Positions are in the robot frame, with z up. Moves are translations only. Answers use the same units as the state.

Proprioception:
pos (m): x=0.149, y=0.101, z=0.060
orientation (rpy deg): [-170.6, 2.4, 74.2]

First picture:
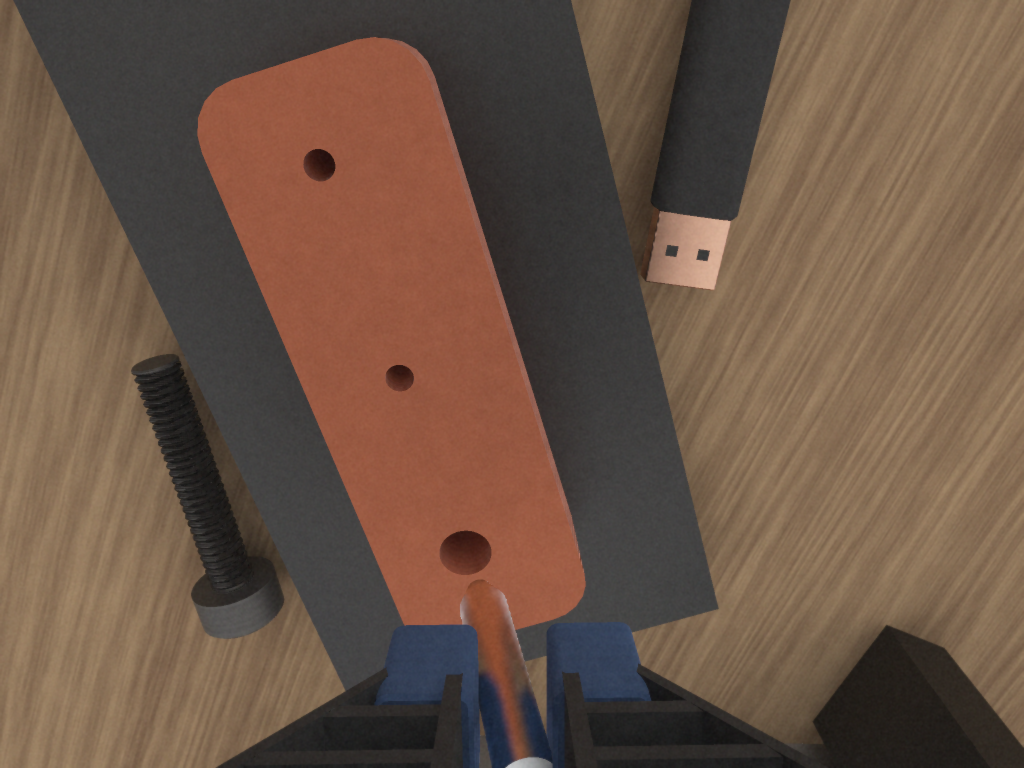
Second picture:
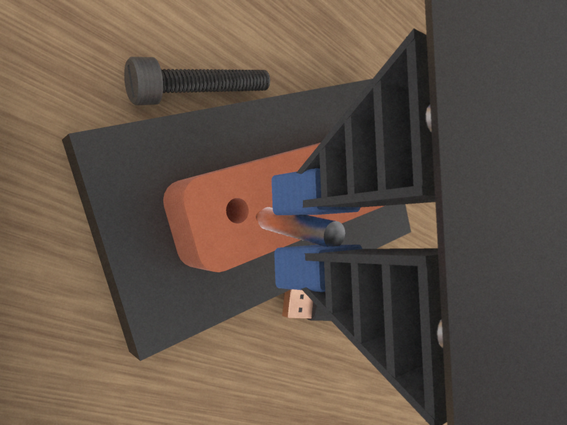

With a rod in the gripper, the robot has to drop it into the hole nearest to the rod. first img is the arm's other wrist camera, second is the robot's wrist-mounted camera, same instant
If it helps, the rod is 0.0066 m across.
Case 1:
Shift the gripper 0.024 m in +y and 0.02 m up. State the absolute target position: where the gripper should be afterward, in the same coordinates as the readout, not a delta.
x=0.149, y=0.125, z=0.080
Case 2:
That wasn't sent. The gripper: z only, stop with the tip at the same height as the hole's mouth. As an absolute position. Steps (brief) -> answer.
Now at x=0.149, y=0.101, z=0.060
Move by x=0.000, y=0.000, z=-0.011
x: 0.149 + 0.000 = 0.149
y: 0.101 + 0.000 = 0.101
z: 0.060 - 0.011 = 0.049
Answer: x=0.149, y=0.101, z=0.049
